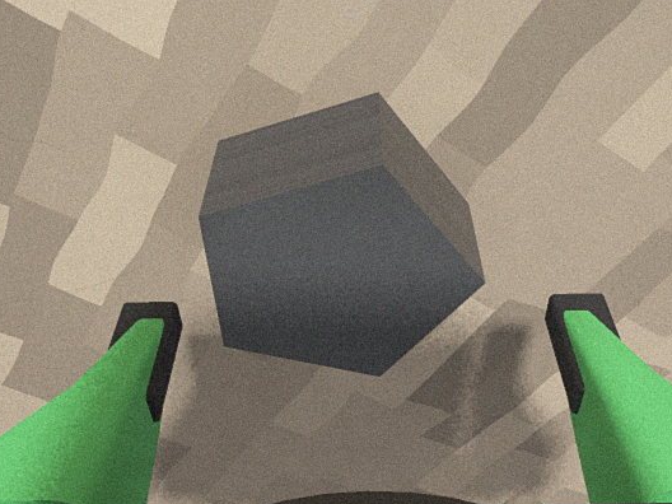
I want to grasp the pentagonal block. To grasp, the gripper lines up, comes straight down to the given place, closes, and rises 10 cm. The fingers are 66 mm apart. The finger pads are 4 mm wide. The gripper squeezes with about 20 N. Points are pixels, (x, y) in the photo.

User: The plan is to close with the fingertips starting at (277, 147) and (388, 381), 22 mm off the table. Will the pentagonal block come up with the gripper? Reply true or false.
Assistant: true
